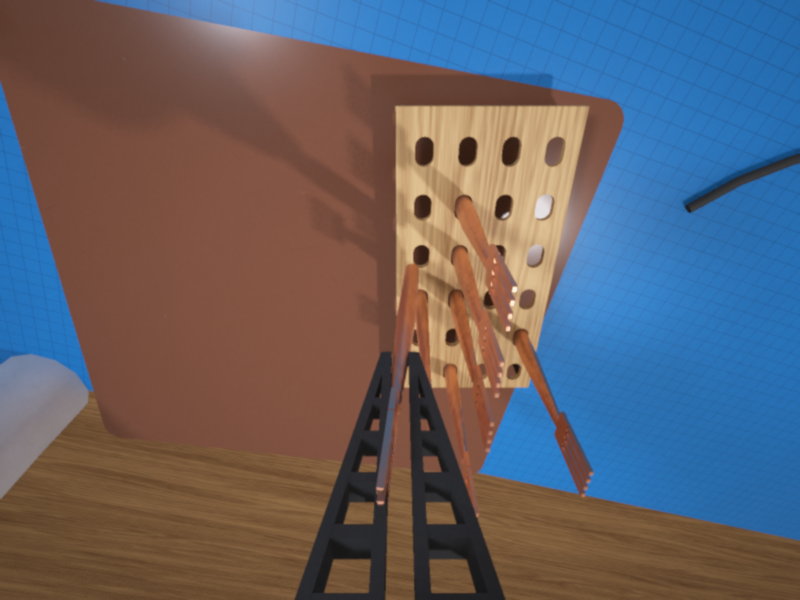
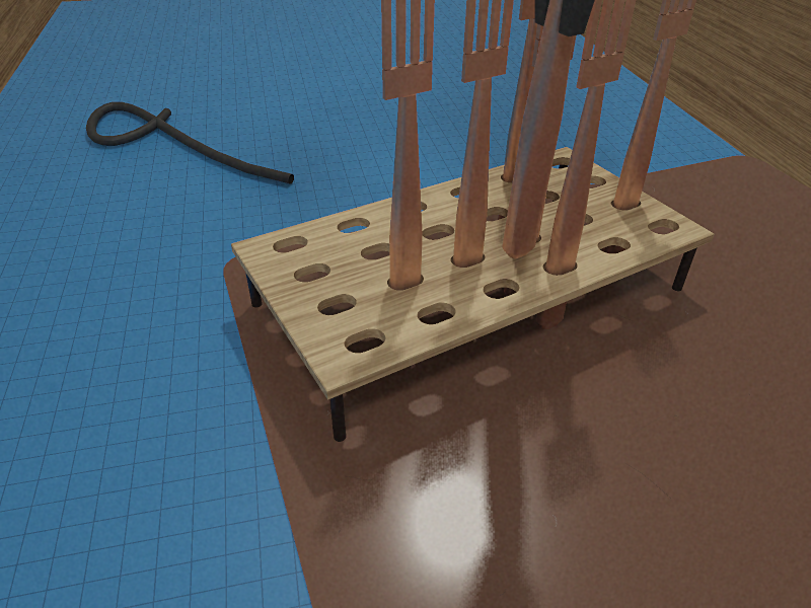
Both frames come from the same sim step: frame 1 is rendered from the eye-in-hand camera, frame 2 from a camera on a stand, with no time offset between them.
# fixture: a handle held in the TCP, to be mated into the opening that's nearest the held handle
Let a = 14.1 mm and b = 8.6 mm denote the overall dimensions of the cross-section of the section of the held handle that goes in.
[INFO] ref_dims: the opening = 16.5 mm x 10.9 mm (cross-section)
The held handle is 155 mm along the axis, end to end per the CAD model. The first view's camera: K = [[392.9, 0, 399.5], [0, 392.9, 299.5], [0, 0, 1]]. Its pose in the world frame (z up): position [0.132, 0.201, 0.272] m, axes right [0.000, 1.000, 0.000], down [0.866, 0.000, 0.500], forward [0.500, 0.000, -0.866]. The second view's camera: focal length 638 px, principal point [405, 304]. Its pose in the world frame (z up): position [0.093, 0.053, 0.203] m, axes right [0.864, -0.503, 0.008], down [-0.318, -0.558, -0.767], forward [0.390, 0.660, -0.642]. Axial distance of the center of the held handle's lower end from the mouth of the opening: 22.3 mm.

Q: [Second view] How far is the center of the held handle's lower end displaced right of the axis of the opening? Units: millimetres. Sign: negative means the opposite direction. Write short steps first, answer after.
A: Leading end at [517, 253], opening at [501, 288]
Gap along the axis ≈ 22.3 mm
Pushed straight in, it lands at [511, 296]
Its miss has a component of 10.9 px right
Scale that way ≈ 2.4 px/mm
Offset = 10.9 / 2.4 = 4.5 mm
=> 4.5

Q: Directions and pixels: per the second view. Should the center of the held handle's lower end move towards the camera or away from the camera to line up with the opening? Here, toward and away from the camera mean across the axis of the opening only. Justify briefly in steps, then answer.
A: The second view: leading end at [517, 253], opening at [501, 288]
The first view: leading end at [412, 271], opening at [421, 256]
Let g be the gap along the axis, d the offset away from the second view's camera, and s the offset to the right in the second view
s ≈ 4.5 mm
In the second view it looks 14.7 mm out along the axis: 0.79 g + 0.62 d - 0.01 s = 14.7
In the first view it looks -6.4 mm across the axis (right is positive): 0.65 d - 0.76 s = -6.4
Solving: g = 22.3 mm, d = -4.6 mm
=> Away

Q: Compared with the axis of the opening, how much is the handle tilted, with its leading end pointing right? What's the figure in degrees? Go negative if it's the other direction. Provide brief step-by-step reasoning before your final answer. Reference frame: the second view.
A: Leading end at [517, 253]
50 mm back along its center line: [538, 140]
If it were straight, that would be at [535, 134]
The difference has a component of 3.9 px right
At about 2.97 px/mm, that's 3.9 / 2.97 = 1.3 mm
Its back end leans asin(1.3 / 50) = 1° that way, so its leading end points left
=> -1

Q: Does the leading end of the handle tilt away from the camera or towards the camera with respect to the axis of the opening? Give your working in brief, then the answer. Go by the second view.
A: If it were straight, the handle would be seen about 55° from end-on
It's seen about 50° from end-on
Its back end leans 55 - 50 = 5° towards the camera, so its leading end points away from the camera
=> Away
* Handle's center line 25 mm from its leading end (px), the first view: [410, 290]
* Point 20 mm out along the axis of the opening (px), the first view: [422, 269]
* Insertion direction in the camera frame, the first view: [0.00, -0.50, 0.87]
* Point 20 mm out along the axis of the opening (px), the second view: [506, 249]
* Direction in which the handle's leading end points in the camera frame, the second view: [-0.02, 0.71, 0.71]
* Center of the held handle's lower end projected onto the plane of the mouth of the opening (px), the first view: [411, 256]
